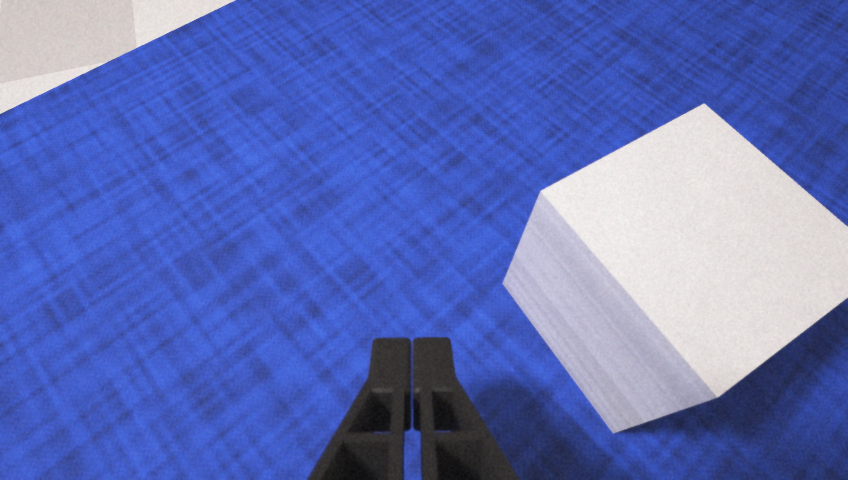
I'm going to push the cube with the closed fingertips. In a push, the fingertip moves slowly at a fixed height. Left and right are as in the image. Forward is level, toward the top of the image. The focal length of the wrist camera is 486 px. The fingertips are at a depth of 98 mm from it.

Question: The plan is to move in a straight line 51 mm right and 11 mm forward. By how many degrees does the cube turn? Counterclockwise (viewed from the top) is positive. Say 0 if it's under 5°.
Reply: 16
